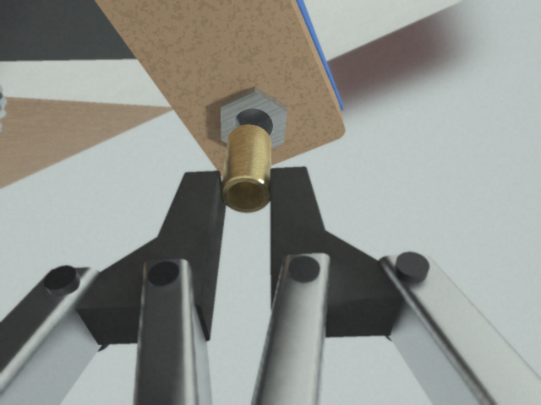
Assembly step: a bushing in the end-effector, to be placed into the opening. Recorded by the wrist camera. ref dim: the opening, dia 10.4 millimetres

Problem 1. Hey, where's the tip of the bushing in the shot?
(249, 143)

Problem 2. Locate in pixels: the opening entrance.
(253, 126)

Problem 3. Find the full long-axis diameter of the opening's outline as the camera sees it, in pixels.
39

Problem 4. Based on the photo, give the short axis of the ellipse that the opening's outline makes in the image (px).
34

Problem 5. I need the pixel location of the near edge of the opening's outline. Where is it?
(254, 108)

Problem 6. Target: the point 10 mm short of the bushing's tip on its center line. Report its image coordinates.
(247, 171)

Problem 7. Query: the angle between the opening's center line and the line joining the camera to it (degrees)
31

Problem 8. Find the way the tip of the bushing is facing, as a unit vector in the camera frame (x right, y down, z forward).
[0.00, -0.69, 0.72]

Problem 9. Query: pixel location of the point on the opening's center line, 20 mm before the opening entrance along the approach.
(250, 172)

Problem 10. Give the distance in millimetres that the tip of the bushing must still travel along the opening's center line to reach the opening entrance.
16.3 mm

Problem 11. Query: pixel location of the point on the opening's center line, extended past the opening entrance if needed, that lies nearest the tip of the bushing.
(251, 162)

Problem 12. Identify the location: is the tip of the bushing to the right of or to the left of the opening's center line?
Left

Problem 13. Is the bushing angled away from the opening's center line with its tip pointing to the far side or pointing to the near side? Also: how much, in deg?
2 degrees to the near side

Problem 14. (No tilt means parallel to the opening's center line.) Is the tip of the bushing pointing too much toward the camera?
Yes

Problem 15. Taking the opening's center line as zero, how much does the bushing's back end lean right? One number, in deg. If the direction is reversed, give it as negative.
0

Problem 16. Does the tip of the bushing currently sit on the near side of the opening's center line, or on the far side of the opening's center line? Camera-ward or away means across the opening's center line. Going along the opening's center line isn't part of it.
Near side

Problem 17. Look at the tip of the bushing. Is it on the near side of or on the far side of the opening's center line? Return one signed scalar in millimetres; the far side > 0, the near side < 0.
-5.3
